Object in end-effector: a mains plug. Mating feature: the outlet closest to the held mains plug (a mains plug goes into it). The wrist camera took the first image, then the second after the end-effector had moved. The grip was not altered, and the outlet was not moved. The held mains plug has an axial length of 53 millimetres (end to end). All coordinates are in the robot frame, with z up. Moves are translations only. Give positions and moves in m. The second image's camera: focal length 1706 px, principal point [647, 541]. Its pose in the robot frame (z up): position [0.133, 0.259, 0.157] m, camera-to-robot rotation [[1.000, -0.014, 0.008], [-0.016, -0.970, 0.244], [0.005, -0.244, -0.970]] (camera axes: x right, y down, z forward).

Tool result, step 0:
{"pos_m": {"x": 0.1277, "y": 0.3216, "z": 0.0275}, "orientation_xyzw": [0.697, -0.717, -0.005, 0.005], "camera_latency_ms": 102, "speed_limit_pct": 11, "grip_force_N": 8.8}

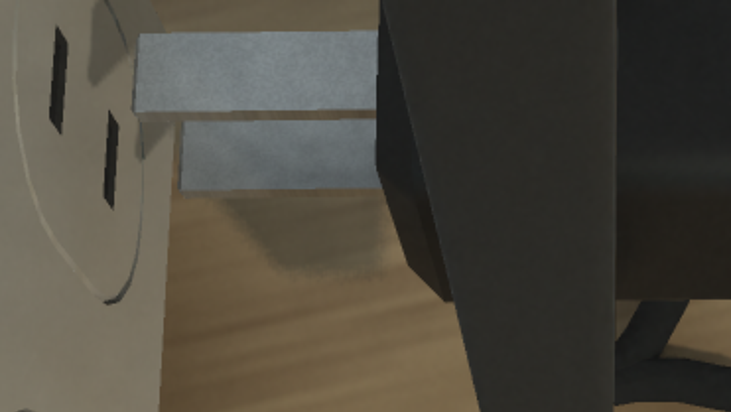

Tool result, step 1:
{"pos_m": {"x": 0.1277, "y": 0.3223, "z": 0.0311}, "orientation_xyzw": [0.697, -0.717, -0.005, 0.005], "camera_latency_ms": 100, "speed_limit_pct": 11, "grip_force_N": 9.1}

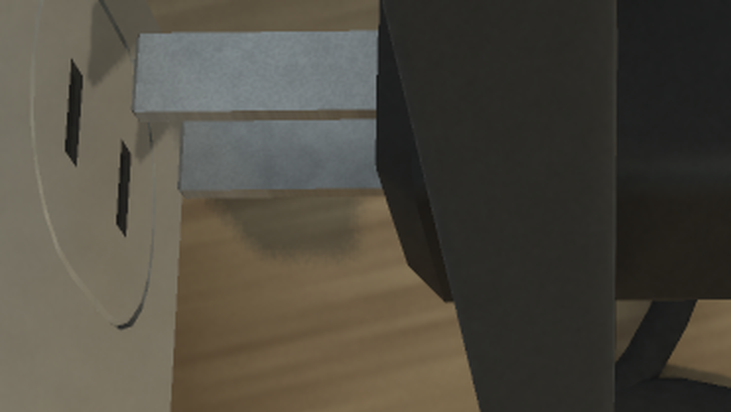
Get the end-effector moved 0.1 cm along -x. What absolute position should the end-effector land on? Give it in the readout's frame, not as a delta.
{"x": 0.1267, "y": 0.3223, "z": 0.0311}
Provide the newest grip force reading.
9.1 N
